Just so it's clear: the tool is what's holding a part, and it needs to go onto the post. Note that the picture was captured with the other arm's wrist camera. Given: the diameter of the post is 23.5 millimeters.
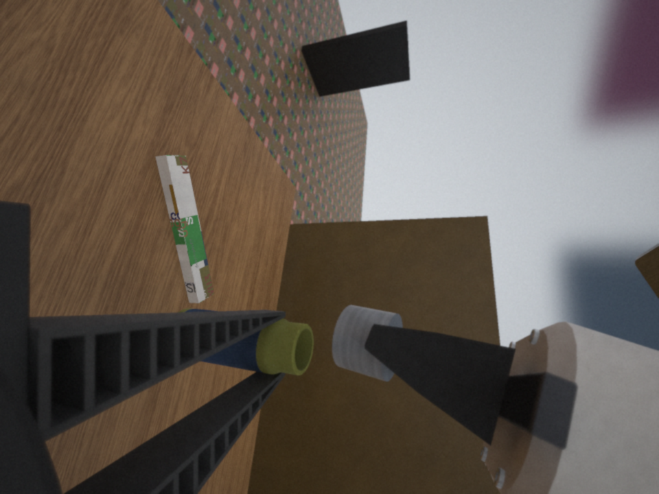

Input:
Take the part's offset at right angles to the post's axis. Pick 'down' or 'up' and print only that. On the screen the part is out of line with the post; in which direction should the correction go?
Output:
down

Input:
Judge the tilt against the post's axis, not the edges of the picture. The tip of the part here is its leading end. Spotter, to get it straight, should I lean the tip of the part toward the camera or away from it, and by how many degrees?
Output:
Toward the camera, 8°

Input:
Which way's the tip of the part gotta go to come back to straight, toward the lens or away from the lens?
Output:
Toward

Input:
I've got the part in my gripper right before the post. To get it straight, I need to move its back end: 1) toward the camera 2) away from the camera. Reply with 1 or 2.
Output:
2

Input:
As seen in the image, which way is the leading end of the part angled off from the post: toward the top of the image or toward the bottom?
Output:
top

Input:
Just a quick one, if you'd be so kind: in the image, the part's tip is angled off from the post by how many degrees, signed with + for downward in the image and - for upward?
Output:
-7°

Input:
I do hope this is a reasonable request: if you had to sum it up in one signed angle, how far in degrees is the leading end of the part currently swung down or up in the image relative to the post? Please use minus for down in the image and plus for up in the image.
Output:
+7°
